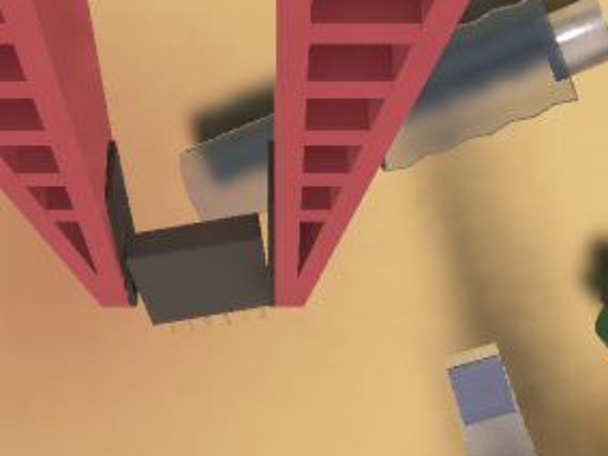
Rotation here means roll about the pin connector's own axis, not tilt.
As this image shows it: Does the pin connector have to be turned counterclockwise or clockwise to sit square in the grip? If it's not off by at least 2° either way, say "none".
clockwise

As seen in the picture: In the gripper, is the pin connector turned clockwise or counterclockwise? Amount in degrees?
9° counterclockwise
